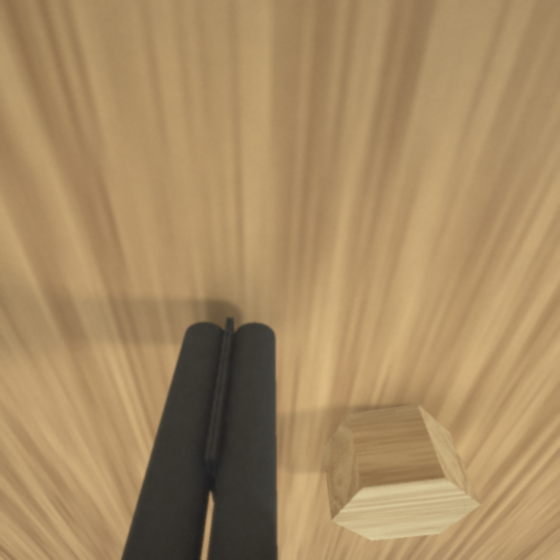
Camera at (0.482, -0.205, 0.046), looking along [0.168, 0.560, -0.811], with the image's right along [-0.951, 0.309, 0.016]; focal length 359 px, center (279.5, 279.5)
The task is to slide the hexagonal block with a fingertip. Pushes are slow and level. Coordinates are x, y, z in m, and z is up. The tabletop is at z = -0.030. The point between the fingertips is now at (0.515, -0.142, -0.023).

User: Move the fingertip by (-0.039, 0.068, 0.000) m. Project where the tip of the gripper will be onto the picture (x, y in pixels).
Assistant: (404, 443)

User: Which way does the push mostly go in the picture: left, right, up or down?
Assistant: right

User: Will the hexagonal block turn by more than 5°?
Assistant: Yes.

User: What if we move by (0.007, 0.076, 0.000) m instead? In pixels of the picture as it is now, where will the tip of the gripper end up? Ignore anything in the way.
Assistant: (289, 475)
